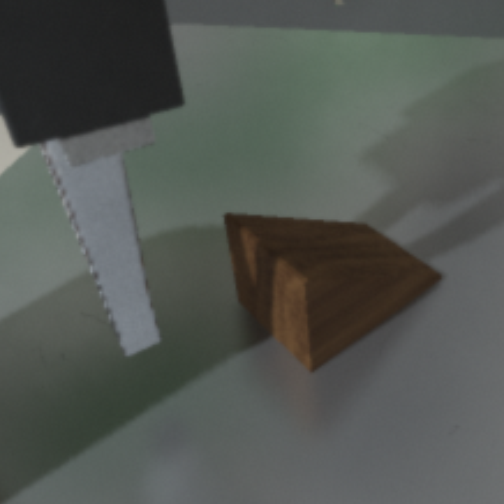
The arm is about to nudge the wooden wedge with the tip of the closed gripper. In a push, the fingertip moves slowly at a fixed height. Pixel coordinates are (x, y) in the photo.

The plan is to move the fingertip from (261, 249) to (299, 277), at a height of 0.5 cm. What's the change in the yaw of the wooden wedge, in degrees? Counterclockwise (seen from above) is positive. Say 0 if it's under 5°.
0
